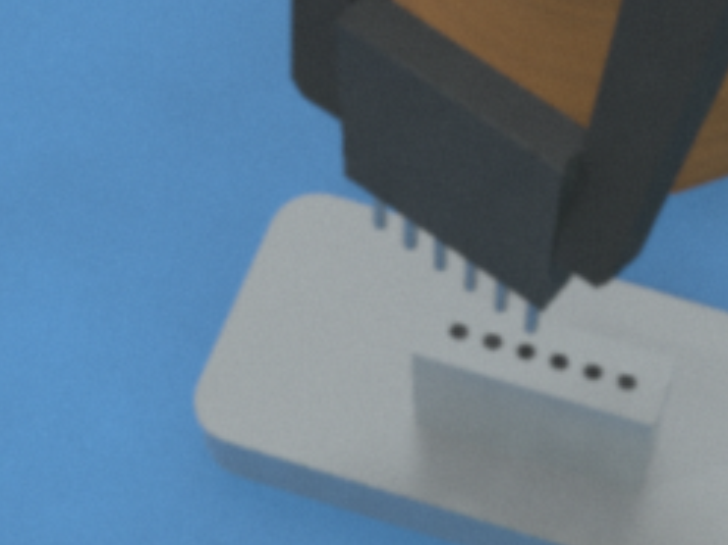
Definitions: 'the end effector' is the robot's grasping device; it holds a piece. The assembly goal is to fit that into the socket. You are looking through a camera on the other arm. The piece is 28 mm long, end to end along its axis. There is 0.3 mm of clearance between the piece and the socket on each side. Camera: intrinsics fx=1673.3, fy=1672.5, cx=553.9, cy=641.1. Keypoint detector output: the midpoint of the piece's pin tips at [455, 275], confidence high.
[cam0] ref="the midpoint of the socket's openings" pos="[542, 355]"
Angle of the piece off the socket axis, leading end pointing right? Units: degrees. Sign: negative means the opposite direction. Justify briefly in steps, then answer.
Leading end at [455, 275]
20 mm back along its center line: [462, 140]
If it were straight, that would be at [452, 137]
The difference has a component of 9.4 px right
At about 12.3 px/mm, that's 9.4 / 12.3 = 0.8 mm
Its top leans asin(0.8 / 20) = 2° that way, so its leading end points left
=> -2
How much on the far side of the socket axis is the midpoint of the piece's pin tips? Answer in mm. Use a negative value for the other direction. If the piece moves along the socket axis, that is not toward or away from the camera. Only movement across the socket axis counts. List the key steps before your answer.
Leading end at [455, 275], socket at [542, 355]
Gap along the axis ≈ 12.1 mm
Pushed straight in, it lands at [456, 343]
Its miss has a component of 8.5 px away from the camera
Scale that way ≈ 8.77 px/mm
Offset = 8.5 / 8.77 = 1.0 mm
=> 1.0
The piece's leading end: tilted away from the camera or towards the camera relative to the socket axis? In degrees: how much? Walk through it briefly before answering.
Leading end at [455, 275]
20 mm back along its center line: [462, 140]
If it were straight, that would be at [452, 137]
The difference has a component of 2.1 px towards the camera
At about 10.16 px/mm, that's 2.1 / 10.16 = 0.2 mm
Its top leans asin(0.2 / 20) = 1° that way, so its leading end points away from the camera
=> away, 1°
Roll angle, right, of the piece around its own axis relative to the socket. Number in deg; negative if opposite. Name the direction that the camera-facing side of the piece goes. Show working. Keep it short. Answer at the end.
Across its leading end, its midline runs from [376, 221] to [535, 330]
Matched to the socket, that would run from [360, 244] to [549, 305]
So it's rolled about 19° left
=> -19
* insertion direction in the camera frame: [-0.05, 0.36, 0.93]
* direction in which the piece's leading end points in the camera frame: [-0.08, 0.34, 0.93]
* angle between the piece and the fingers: 17°
